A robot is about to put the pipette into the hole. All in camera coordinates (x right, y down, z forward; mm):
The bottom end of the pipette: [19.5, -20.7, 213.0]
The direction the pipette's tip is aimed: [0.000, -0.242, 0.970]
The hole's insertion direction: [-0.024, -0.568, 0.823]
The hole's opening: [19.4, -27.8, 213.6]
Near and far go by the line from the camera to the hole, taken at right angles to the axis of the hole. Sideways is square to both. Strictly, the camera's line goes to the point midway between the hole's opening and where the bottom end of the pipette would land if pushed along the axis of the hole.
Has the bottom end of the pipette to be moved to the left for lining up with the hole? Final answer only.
No
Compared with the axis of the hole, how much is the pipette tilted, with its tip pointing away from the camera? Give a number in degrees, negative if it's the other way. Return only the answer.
+20
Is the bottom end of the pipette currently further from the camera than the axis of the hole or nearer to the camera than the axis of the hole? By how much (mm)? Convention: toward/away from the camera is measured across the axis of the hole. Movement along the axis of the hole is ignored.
Further, 5.4 mm
